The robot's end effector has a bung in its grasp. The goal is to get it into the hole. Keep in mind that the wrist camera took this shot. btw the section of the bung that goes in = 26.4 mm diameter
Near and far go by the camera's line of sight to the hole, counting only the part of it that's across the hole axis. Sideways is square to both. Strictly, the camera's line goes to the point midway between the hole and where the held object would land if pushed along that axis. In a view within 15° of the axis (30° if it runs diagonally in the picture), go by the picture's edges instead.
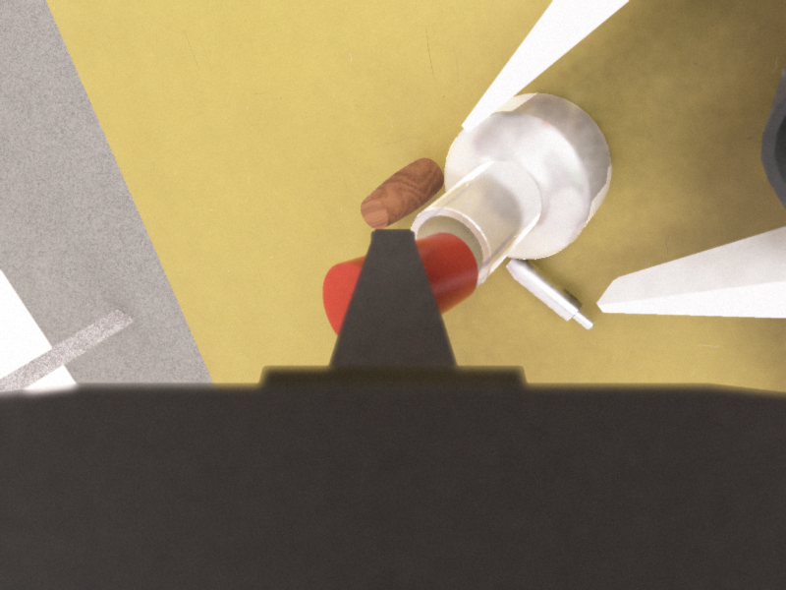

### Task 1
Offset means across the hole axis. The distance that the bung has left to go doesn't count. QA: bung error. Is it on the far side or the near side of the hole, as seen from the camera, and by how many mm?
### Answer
Near side, 2.7 mm
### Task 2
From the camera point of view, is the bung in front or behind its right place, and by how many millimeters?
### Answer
In front, 2.7 mm
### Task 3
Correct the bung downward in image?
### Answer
No
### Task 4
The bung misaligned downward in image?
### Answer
Yes
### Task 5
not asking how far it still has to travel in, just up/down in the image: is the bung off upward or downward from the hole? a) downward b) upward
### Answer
a
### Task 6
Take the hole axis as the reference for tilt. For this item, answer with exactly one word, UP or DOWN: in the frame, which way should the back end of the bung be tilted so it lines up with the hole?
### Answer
DOWN
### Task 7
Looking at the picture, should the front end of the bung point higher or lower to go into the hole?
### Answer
higher
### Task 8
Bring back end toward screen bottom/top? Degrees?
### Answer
Toward screen bottom, 13°
